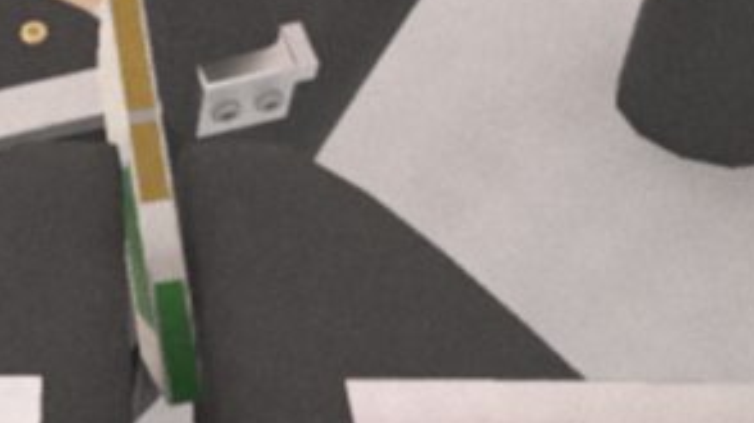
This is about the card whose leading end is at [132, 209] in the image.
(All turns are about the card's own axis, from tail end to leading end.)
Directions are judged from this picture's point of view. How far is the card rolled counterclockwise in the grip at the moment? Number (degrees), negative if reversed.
9
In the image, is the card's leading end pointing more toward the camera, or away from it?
away
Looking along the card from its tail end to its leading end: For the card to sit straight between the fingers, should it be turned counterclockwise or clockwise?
clockwise
